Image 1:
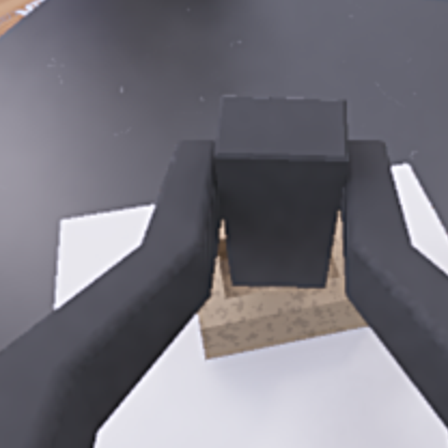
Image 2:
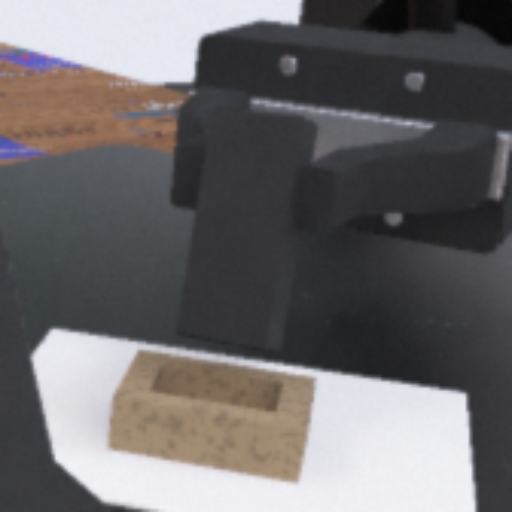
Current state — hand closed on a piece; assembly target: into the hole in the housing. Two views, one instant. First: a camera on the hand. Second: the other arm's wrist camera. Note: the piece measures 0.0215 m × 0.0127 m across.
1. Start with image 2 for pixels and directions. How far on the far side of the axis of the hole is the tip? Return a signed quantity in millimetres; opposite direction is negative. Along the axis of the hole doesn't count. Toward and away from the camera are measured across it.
8.5
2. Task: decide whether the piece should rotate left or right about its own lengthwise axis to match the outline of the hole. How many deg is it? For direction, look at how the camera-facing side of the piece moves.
13 degrees right
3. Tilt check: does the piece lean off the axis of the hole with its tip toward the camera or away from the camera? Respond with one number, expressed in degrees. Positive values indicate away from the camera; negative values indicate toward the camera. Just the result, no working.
-16
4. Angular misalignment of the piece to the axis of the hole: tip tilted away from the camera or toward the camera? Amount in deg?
16 degrees toward
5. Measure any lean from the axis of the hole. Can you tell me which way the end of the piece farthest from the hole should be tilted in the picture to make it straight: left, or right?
Left
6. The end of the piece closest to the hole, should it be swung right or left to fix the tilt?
It should be swung right.
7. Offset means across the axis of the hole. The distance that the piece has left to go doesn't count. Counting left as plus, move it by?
1.3 mm
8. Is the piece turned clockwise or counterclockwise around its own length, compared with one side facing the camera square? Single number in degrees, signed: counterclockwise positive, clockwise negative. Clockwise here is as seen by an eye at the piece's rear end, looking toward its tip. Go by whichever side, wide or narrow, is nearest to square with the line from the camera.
-18
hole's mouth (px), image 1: (275, 257)
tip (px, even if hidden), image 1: (279, 263)
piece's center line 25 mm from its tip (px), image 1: (280, 211)
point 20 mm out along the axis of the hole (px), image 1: (273, 200)
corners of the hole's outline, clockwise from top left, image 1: (215, 239), (320, 220), (340, 276), (225, 298)
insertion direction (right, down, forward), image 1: [0.00, 0.76, 0.65]
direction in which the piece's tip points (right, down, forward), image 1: [-0.04, 0.56, 0.83]
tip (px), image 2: (228, 343)
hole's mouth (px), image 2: (217, 386)
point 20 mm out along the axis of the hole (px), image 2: (226, 305)
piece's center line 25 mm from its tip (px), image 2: (245, 238)
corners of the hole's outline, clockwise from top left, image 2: (162, 363), (283, 382), (276, 412), (148, 391)
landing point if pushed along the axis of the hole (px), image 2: (224, 374)
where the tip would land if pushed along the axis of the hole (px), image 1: (280, 284)
